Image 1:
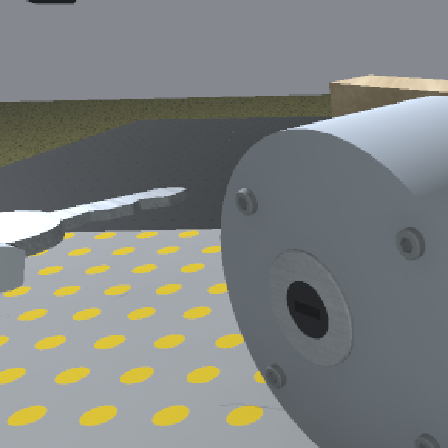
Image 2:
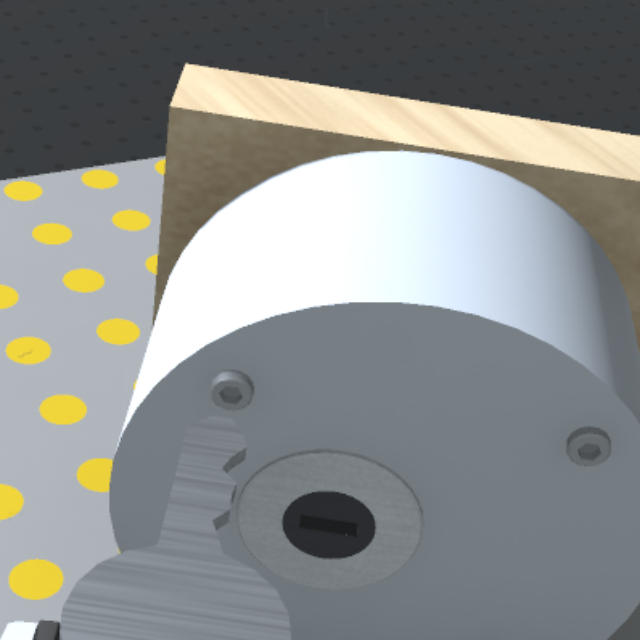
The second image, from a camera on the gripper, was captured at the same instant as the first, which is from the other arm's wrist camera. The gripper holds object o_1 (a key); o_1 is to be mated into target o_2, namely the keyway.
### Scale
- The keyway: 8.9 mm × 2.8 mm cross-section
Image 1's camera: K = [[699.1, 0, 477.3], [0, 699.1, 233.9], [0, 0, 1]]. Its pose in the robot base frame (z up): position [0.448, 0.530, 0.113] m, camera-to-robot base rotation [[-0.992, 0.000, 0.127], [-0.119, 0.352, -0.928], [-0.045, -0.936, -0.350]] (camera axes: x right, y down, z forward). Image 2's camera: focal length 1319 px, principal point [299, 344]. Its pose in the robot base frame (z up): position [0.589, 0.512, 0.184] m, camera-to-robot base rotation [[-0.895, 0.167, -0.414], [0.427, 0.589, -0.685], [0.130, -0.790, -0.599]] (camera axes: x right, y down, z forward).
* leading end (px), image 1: [183, 192]
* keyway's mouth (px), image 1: [307, 310]
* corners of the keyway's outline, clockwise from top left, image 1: [293, 300], [319, 309], [321, 320], [295, 310]
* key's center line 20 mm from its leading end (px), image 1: [86, 215]
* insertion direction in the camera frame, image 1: [0.61, -0.30, 0.73]
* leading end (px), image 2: [221, 423]
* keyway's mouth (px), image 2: [328, 525]
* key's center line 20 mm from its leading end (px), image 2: [199, 525]
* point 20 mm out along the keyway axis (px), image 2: [319, 626]
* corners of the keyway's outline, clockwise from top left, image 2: [301, 514], [359, 523], [356, 536], [298, 527]
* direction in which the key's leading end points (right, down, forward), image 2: [0.08, -0.55, 0.83]
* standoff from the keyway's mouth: 14 mm
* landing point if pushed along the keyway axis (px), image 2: [235, 357]
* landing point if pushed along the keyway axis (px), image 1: [240, 176]

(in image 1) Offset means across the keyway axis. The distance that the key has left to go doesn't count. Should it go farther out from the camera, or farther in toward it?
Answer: Farther in toward the camera, 4 mm.

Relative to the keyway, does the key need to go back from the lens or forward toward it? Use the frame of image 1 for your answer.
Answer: Forward toward the lens, 4 mm.

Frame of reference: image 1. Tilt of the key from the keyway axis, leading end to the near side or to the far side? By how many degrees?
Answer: far side, 1°

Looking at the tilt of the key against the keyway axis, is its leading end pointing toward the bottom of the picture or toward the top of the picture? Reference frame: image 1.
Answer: down
